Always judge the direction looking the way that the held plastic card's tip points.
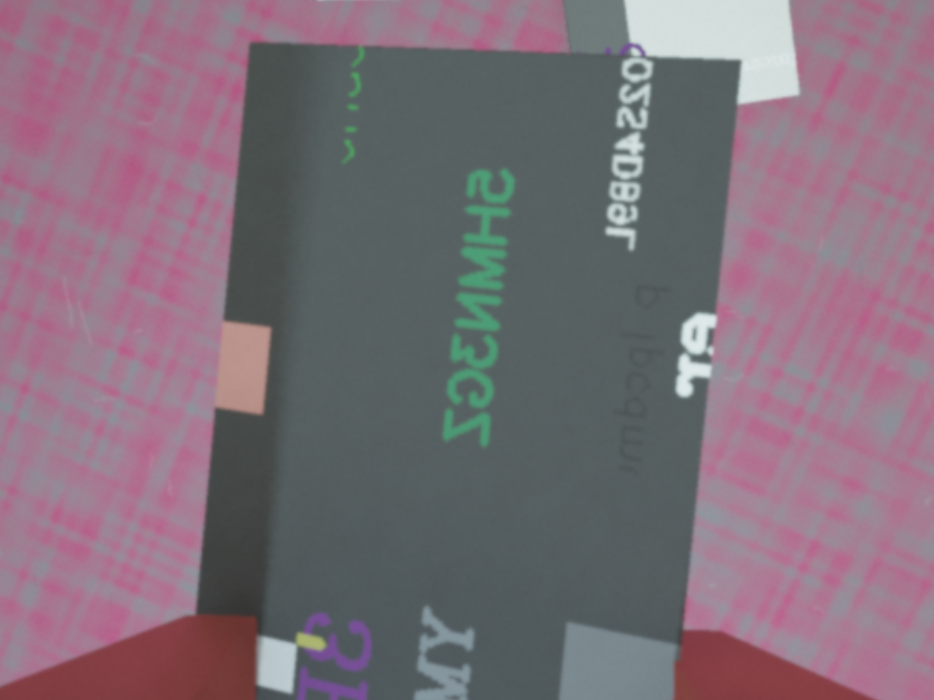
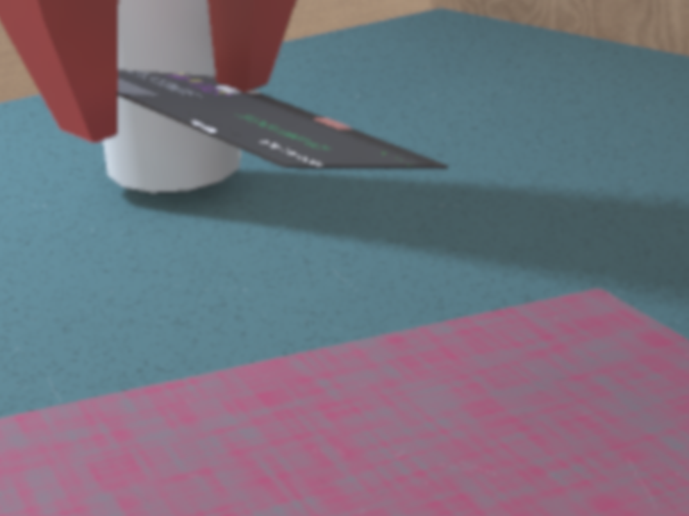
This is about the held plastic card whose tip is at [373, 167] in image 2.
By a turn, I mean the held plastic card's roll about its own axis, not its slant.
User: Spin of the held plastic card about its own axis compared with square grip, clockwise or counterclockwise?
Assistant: Counterclockwise
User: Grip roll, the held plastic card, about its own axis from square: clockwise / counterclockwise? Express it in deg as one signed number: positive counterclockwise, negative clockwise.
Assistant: 16
